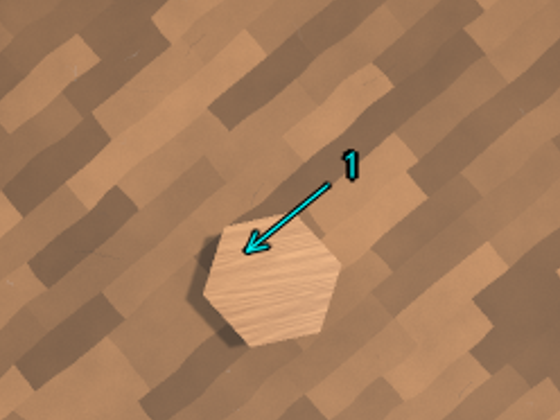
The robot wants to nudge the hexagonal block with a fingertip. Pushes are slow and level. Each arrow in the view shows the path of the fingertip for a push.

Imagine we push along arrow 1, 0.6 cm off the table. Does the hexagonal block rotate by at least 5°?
Yes
